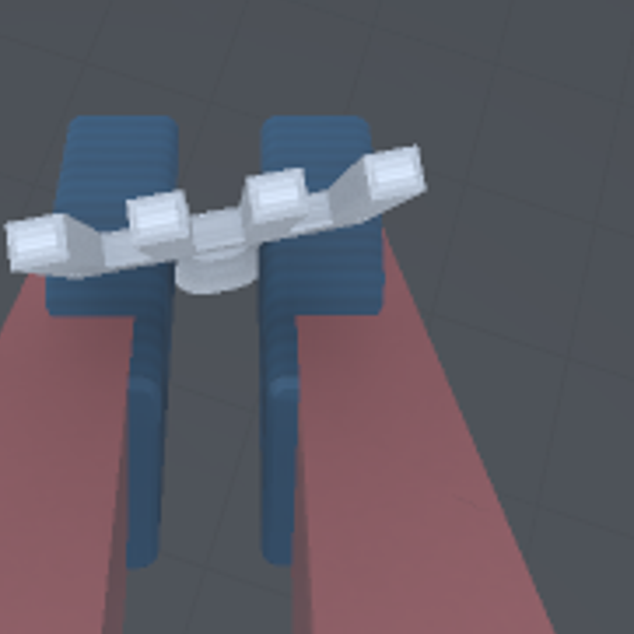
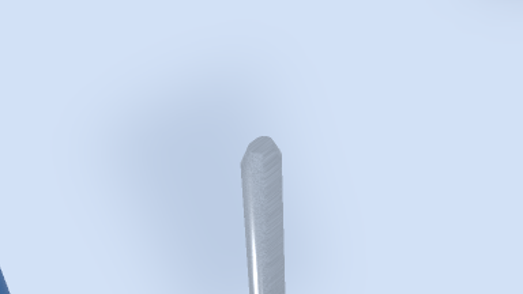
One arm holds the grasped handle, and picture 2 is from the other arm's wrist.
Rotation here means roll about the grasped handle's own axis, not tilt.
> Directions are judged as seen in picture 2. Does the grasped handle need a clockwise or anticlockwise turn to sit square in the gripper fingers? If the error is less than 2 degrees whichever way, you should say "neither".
Anticlockwise
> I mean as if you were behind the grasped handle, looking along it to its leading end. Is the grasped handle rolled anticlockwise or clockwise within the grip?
Anticlockwise
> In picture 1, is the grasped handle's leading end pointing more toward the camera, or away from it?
Away
